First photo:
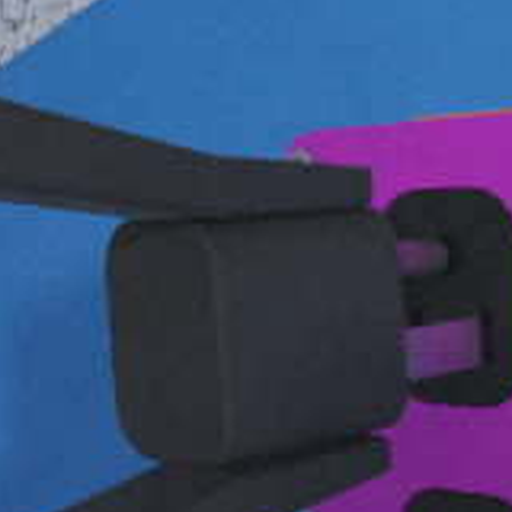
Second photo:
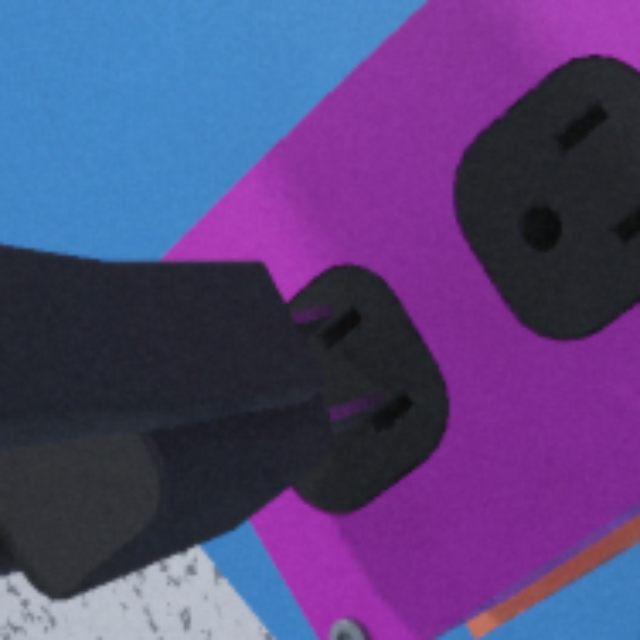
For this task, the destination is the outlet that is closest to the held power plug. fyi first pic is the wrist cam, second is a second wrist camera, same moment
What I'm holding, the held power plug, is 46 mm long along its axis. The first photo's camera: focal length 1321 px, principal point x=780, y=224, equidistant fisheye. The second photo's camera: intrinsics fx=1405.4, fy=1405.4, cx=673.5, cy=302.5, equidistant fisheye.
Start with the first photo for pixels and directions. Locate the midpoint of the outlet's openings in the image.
x=447, y=297

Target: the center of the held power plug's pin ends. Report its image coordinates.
x=440, y=300

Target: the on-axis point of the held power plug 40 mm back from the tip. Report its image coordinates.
x=203, y=337

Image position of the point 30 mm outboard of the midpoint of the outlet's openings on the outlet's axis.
x=288, y=324

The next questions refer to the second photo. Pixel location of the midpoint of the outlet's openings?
x=339, y=392

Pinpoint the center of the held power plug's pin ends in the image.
x=318, y=386

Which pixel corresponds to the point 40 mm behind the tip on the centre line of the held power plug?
x=95, y=455

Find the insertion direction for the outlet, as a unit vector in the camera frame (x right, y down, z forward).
[0.39, -0.09, 0.91]

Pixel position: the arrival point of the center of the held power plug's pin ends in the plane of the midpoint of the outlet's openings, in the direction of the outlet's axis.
x=333, y=382

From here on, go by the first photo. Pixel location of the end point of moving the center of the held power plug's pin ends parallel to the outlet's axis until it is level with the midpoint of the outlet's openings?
x=455, y=297

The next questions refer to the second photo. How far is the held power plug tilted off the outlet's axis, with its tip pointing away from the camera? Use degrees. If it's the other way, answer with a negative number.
1

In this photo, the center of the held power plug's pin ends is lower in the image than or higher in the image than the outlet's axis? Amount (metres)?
higher, 0.001 m
